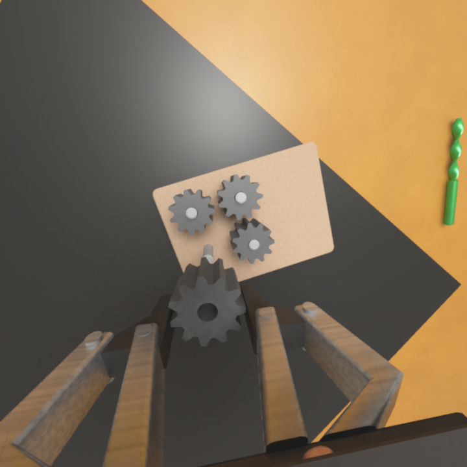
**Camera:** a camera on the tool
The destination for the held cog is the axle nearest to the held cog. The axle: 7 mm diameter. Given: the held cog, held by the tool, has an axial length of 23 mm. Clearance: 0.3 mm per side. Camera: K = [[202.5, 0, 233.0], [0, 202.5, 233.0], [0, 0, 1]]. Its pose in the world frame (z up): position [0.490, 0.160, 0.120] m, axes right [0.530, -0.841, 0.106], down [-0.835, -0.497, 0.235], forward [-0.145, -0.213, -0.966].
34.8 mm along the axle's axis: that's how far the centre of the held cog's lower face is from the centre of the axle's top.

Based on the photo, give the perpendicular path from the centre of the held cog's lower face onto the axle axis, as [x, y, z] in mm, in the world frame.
[-1.1, 0.7, 0.0]

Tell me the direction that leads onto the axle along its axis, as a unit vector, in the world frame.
[0.00, 0.00, -1.00]

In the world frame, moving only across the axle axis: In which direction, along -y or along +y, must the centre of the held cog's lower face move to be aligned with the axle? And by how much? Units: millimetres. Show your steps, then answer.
Move right ≈ -1.1 mm, along [0.48, -0.88, 0.00]
Move to the far side ≈ 0.6 mm, along [-0.88, -0.48, 0.00]
y: -1.1 × -0.88 + 0.6 × -0.48 = 0.7 mm
So: 0.7 mm +y

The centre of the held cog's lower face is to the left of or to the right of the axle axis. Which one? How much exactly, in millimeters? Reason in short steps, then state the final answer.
Leading end at (209, 285), axle at (207, 260)
Gap along the axis ≈ 34.8 mm
Pushed straight on, it lands at (209, 259)
Its miss has a component of 1.7 px right
Scale that way ≈ 1.55 px/mm
Offset = 1.7 / 1.55 = 1.1 mm
So: 1.1 mm right

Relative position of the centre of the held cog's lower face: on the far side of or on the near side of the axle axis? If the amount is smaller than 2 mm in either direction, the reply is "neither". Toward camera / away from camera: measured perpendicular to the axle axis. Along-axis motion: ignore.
neither

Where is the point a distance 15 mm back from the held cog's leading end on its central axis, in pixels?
(208, 301)

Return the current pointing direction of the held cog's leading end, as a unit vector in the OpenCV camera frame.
[-0.10, -0.19, 0.98]

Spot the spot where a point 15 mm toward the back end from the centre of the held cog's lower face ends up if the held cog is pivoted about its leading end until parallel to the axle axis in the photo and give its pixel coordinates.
(208, 302)
